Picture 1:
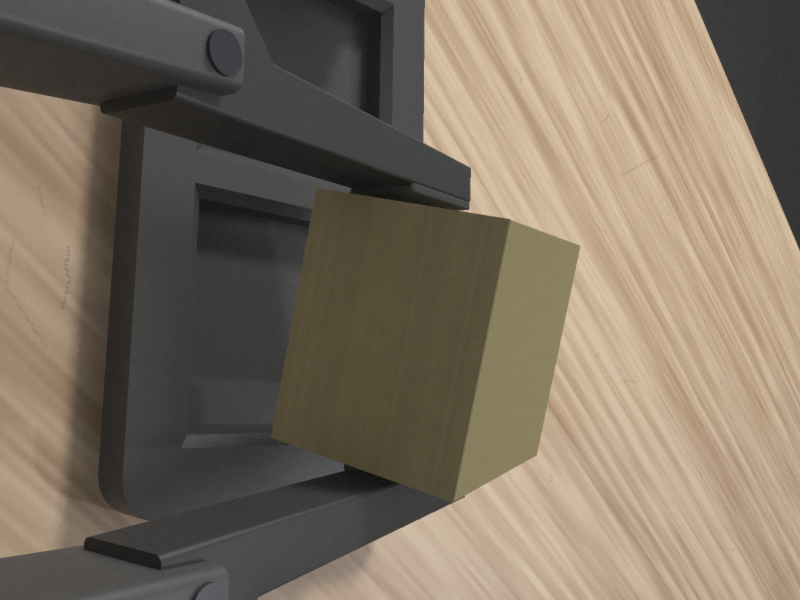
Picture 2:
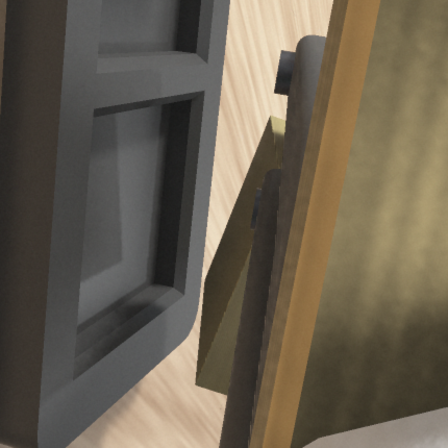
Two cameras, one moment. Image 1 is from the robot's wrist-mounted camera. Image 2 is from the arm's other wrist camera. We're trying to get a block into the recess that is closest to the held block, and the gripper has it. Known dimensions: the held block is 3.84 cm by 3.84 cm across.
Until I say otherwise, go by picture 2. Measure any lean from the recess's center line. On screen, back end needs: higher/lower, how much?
Higher, 7°
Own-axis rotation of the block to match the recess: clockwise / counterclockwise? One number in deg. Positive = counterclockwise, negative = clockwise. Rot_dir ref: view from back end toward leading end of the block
-3
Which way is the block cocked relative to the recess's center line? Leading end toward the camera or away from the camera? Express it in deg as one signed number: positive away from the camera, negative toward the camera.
-25
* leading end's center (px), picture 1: (357, 314)
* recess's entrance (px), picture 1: (299, 323)
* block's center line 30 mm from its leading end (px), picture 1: (520, 355)
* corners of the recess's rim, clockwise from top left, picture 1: (204, 195), (383, 234), (379, 432), (192, 436)
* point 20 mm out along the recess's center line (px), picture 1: (365, 315)
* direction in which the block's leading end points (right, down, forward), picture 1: [-0.87, -0.20, 0.45]
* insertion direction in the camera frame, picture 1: [-0.67, 0.09, 0.73]
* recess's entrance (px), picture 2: (146, 218)
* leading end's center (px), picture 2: (236, 236)
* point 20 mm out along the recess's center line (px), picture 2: (246, 238)
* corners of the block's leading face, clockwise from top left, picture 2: (270, 114), (280, 176), (194, 385), (204, 280)
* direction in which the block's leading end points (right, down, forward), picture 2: [-0.93, -0.34, -0.11]
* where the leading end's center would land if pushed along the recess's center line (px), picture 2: (145, 218)
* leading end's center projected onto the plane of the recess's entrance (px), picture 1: (296, 322)
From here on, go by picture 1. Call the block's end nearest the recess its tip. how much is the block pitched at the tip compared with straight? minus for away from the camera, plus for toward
+19°
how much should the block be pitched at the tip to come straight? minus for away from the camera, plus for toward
-19°
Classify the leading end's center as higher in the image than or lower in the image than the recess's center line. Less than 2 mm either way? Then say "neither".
neither
